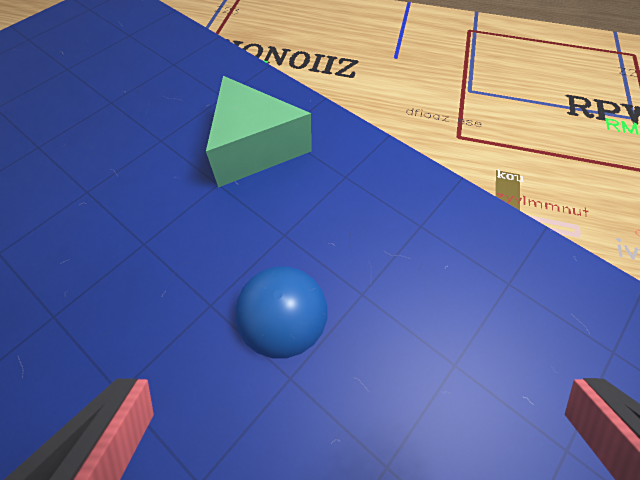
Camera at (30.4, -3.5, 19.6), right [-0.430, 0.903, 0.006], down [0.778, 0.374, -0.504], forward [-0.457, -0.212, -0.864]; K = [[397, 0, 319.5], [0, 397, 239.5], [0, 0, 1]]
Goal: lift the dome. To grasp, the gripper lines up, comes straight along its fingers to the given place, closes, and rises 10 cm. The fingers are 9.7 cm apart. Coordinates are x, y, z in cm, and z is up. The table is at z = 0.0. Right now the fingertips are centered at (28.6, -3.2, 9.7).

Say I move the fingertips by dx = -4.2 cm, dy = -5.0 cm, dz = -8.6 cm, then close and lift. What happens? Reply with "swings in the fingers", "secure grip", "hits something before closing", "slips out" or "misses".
secure grip

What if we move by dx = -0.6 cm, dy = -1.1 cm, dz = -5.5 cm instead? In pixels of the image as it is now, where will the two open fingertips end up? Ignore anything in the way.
(192, 393) and (458, 393)

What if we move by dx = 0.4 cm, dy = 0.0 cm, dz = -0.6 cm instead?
(151, 415) and (551, 415)
